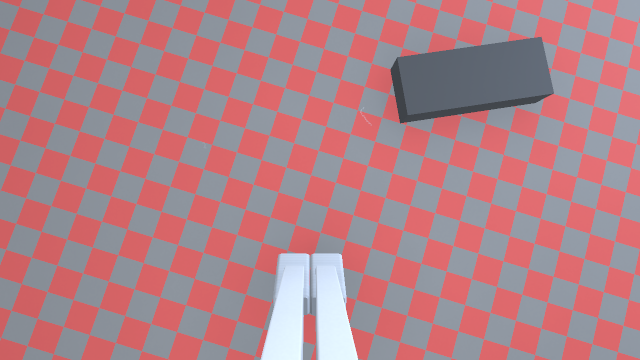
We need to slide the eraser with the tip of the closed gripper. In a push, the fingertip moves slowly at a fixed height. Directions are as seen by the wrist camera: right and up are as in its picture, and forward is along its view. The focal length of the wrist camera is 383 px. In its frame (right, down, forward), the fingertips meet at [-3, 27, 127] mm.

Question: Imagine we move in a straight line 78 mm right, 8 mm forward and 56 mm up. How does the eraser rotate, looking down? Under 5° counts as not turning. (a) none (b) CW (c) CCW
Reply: c

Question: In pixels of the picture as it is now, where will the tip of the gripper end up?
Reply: [532, 99]

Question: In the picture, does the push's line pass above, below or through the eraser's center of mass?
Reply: Below it

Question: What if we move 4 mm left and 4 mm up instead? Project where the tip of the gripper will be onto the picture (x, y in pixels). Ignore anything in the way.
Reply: [296, 251]

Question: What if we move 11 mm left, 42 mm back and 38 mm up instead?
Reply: [255, 131]

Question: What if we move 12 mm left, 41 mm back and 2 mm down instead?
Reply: [251, 310]

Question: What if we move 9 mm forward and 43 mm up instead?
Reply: [310, 134]
